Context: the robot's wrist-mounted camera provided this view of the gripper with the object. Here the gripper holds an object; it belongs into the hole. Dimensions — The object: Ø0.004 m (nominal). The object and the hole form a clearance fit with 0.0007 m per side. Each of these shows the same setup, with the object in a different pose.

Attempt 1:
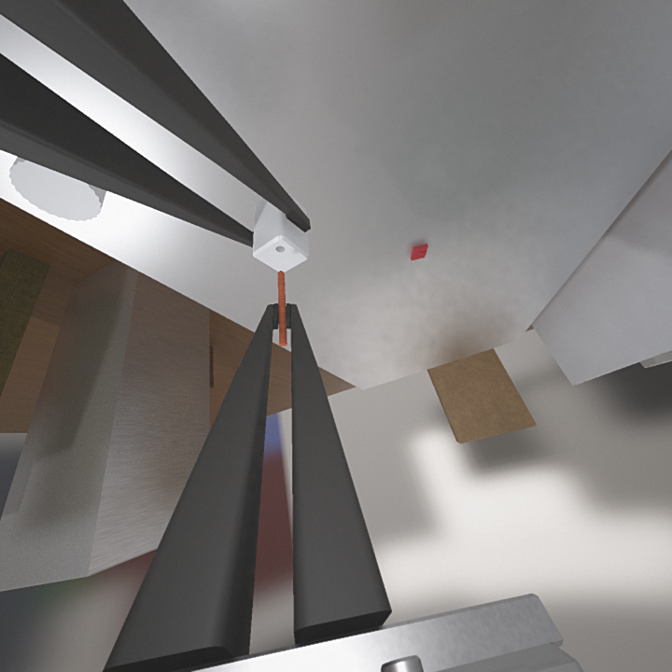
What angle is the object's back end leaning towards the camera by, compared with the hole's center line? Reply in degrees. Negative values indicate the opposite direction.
3
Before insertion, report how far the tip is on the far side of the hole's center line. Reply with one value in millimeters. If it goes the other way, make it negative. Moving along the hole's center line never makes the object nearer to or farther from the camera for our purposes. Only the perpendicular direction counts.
8.3
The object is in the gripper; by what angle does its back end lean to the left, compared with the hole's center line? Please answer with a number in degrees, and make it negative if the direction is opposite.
-1
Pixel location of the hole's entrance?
[280, 249]
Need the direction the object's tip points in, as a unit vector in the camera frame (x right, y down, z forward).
[-0.11, -0.90, 0.43]

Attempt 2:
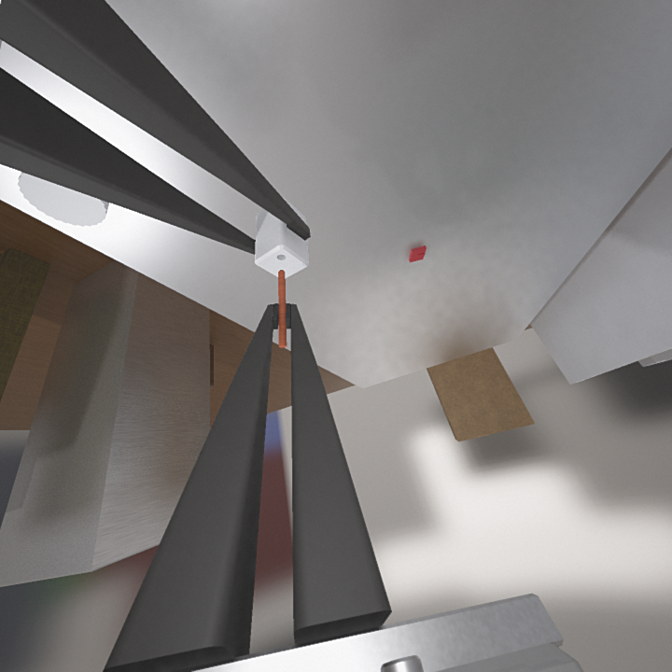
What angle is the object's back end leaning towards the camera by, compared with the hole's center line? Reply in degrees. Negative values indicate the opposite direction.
0
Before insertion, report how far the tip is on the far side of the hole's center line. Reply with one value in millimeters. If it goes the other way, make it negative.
0.2
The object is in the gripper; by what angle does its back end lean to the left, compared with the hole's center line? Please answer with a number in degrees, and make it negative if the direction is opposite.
0
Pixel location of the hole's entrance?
[281, 257]
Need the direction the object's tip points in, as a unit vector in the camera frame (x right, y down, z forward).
[-0.09, -0.92, 0.38]

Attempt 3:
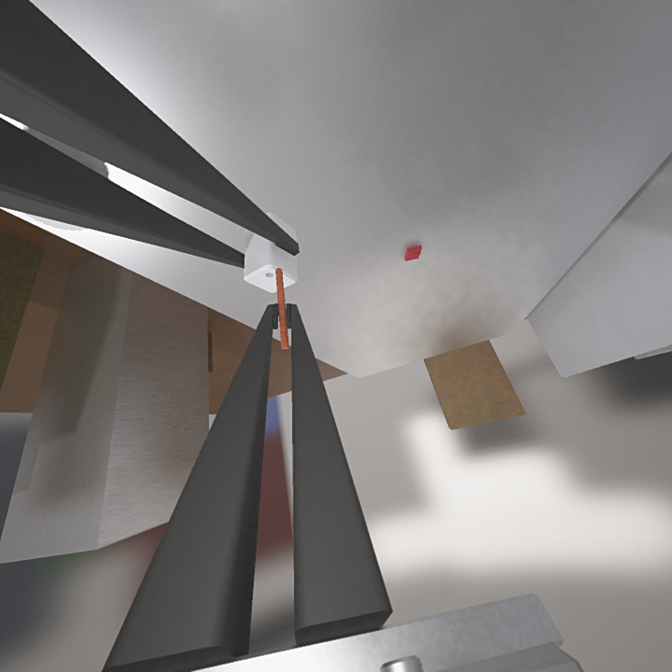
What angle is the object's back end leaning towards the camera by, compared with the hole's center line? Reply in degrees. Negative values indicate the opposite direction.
-2
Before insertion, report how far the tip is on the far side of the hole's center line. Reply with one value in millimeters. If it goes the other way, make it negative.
-9.7
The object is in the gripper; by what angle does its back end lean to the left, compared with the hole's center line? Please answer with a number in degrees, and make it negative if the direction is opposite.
-4
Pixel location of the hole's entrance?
[269, 275]
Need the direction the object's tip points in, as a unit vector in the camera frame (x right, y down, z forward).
[-0.13, -0.95, 0.27]

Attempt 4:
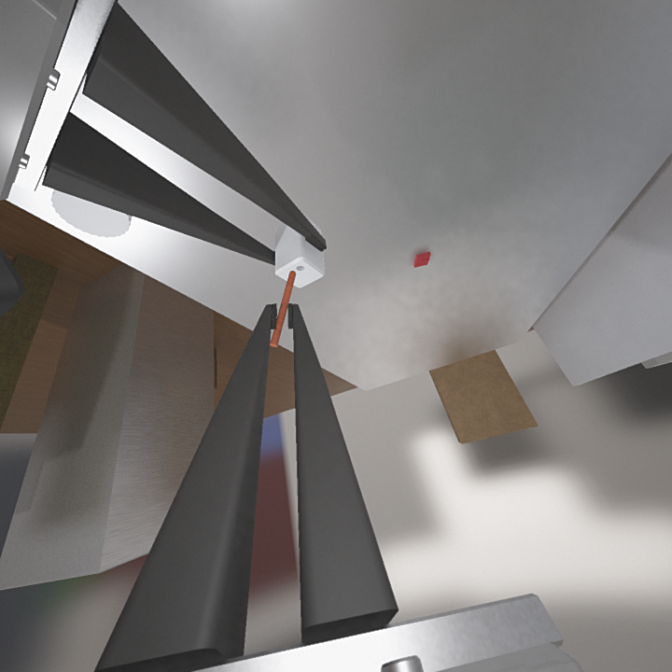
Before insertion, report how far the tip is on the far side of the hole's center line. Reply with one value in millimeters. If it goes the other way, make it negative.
-9.9
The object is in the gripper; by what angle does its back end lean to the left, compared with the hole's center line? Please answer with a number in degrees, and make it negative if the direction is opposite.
14
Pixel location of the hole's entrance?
[300, 268]
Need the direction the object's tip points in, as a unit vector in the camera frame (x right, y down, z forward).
[0.15, -0.90, 0.40]

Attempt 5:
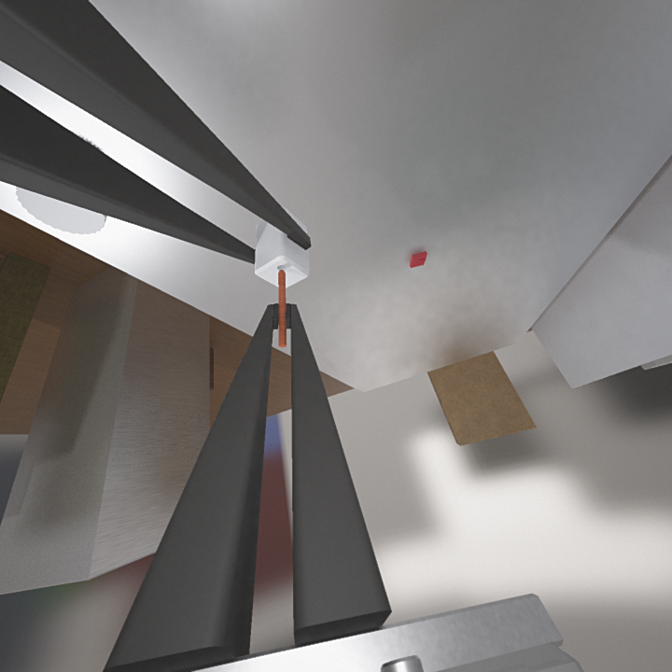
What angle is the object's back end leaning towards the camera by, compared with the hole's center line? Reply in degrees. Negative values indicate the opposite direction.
0
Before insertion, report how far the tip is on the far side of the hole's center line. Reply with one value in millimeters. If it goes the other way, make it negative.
0.0
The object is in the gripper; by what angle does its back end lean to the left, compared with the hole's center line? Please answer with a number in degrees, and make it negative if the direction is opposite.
0
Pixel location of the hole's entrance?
[281, 268]
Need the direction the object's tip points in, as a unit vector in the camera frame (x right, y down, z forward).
[-0.09, -0.92, 0.39]

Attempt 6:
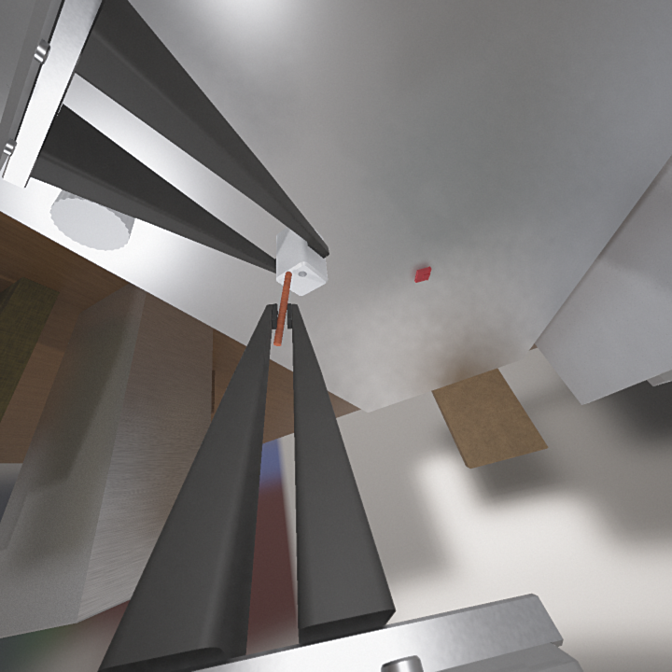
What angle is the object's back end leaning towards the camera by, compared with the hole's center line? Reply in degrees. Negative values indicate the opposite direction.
-2
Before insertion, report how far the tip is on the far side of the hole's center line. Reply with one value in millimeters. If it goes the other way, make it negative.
-4.2
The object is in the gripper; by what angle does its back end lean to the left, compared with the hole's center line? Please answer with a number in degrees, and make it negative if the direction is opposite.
8
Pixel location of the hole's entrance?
[302, 274]
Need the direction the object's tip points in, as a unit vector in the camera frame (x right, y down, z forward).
[0.05, -0.89, 0.45]

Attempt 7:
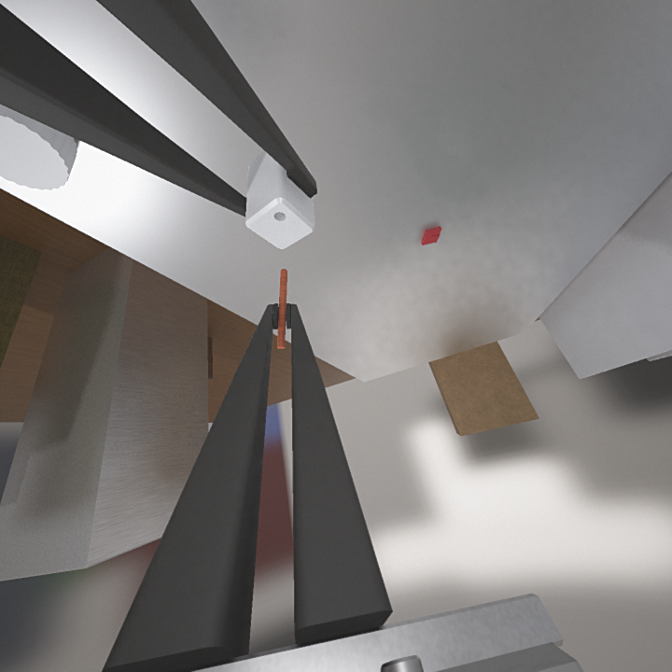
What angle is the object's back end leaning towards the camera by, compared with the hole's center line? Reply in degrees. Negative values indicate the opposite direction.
-2
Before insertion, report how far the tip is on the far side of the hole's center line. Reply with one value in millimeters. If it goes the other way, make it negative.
34.4
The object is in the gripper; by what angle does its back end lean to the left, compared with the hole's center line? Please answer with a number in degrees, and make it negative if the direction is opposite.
3
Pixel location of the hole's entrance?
[280, 216]
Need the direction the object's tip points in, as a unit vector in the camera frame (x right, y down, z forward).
[-0.03, -0.95, 0.32]

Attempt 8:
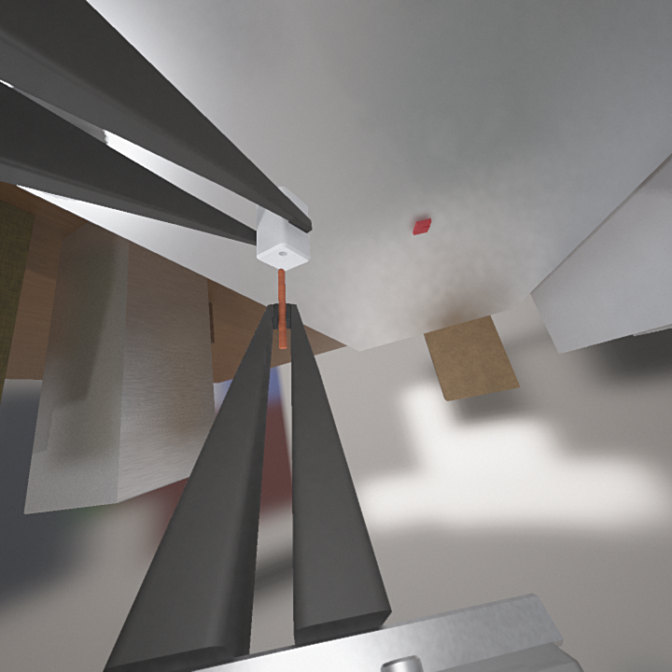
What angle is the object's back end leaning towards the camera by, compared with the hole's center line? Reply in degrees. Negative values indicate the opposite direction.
5
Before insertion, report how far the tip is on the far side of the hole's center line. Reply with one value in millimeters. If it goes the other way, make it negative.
-3.1
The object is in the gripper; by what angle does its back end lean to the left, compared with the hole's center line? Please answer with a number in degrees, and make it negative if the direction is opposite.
0
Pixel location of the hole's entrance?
[283, 253]
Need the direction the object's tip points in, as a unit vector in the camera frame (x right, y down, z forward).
[-0.08, -0.95, 0.30]
